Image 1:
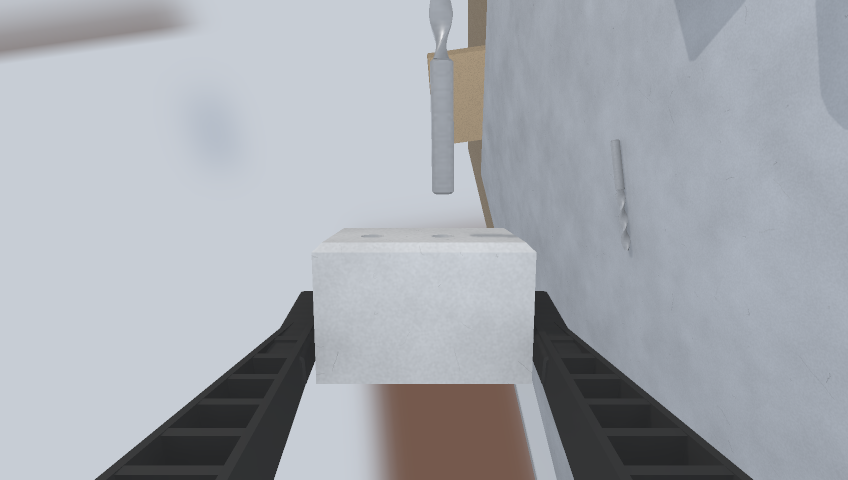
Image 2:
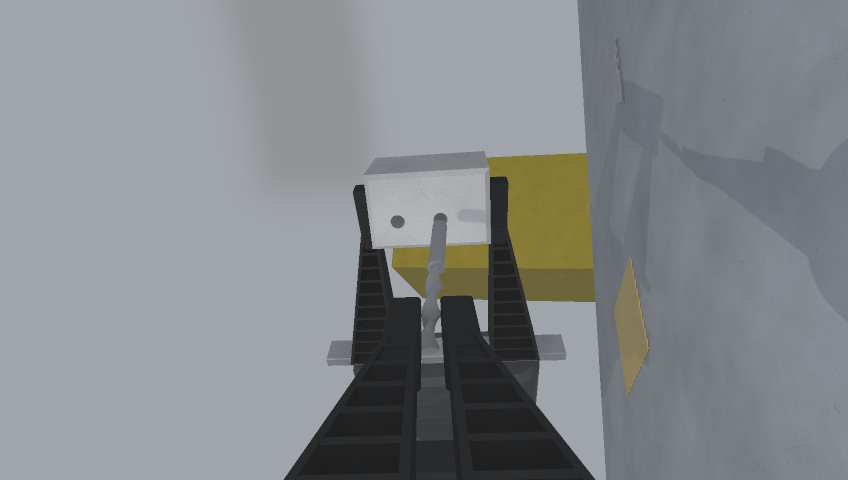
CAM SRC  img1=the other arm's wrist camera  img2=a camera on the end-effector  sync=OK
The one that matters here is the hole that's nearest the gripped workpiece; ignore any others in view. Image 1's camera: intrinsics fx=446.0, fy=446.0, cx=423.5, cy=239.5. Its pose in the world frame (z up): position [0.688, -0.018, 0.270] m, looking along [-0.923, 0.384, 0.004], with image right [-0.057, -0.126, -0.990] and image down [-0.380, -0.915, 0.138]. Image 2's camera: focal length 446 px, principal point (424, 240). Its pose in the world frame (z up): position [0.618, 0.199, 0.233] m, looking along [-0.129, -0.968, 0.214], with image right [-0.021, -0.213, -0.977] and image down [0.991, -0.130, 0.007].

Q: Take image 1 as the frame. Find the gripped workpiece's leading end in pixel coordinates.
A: (443, 193)
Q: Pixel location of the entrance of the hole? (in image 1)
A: (442, 236)
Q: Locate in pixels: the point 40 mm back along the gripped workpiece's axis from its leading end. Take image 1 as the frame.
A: (441, 18)
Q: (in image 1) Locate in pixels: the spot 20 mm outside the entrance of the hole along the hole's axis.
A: (443, 154)
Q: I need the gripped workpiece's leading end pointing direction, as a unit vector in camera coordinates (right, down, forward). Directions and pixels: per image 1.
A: [0.02, 0.97, 0.23]
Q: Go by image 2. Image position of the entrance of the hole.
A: (440, 219)
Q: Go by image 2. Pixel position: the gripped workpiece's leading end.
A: (439, 225)
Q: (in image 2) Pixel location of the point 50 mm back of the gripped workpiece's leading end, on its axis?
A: (432, 304)
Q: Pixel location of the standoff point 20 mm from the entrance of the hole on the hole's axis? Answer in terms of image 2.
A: (439, 238)
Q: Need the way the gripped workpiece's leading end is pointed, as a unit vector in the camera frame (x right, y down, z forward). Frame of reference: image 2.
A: [0.07, -0.47, 0.88]
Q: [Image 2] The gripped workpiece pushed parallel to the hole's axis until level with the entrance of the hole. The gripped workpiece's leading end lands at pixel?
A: (440, 216)
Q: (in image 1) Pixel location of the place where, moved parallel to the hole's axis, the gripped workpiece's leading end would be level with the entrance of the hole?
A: (442, 235)
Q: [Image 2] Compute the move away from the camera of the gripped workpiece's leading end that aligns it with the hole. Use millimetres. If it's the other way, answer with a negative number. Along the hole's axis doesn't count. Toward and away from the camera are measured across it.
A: +1.5
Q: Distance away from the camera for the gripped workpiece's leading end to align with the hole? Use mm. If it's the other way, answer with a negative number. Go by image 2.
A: +1.5
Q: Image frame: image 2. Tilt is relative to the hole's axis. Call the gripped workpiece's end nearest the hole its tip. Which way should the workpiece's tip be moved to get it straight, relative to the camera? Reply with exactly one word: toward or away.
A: away
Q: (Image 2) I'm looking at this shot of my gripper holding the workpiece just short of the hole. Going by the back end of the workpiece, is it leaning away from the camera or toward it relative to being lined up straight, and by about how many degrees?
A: Away from the camera, 5.3°
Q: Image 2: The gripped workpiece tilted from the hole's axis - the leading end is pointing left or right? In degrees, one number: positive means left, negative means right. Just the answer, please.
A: -0.6
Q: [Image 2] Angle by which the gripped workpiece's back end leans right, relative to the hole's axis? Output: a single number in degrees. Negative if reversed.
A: -0.6
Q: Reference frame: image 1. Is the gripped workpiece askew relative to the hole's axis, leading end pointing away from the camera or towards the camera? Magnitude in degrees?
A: away, 5.2°
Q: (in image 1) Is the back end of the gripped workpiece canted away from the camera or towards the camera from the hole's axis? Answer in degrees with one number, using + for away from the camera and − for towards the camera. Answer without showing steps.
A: -5.2
